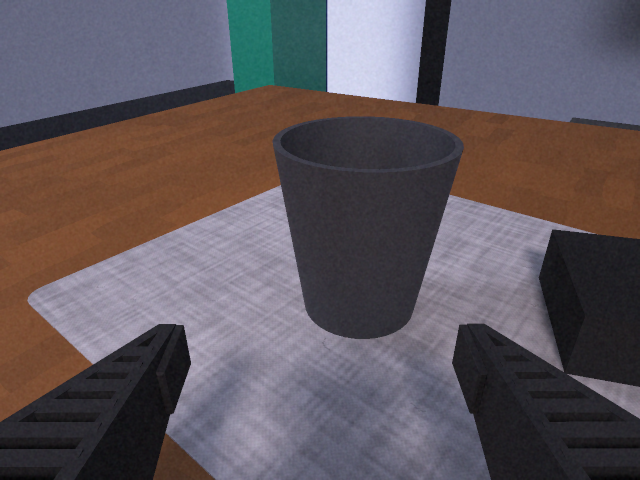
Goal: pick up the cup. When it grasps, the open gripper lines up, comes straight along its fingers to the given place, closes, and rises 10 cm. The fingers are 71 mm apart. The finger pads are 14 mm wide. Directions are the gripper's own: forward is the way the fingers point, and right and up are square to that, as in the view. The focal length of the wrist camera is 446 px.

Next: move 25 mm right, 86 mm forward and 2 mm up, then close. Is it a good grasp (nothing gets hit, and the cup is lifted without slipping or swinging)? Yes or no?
No
